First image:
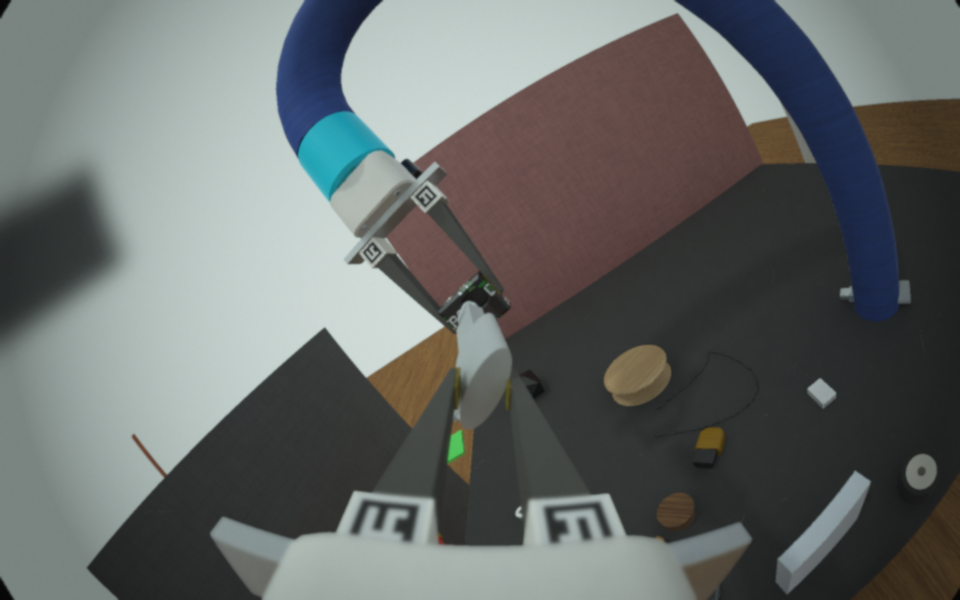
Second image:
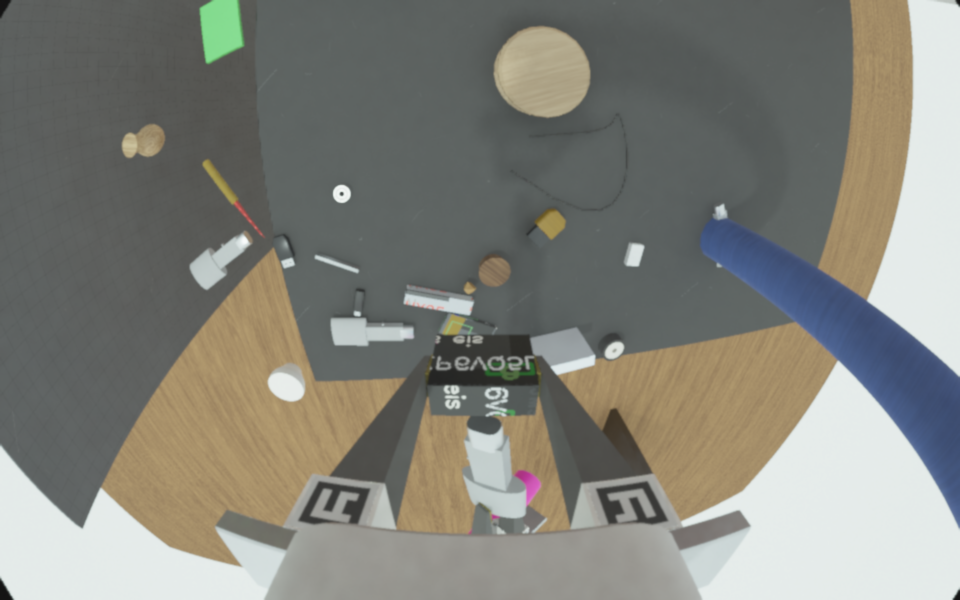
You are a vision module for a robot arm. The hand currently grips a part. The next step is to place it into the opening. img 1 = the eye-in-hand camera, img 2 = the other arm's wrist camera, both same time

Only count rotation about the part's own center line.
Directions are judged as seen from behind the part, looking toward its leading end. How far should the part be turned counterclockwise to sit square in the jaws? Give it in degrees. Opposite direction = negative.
23
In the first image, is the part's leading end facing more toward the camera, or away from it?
Away
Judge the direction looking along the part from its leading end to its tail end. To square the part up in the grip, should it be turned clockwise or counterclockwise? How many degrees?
23° clockwise
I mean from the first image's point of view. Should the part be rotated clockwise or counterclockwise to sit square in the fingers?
Counterclockwise
